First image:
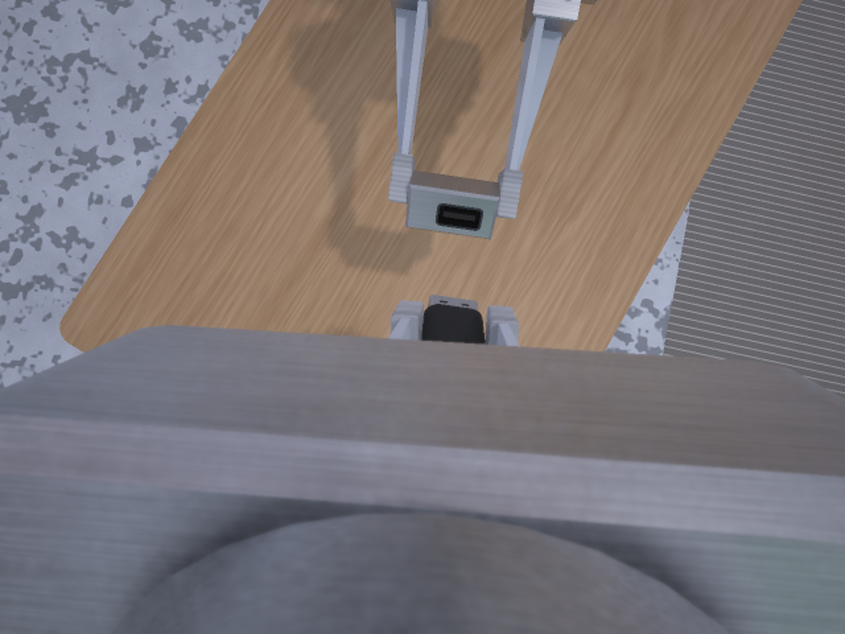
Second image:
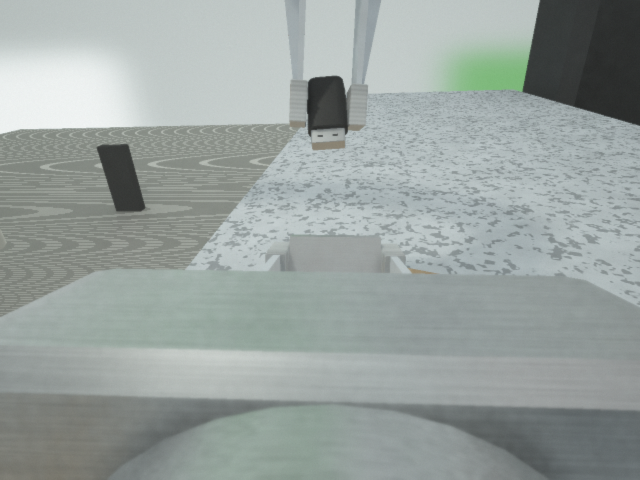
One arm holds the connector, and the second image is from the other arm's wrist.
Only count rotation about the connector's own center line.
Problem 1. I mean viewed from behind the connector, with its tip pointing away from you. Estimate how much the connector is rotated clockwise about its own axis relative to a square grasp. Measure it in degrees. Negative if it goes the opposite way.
9
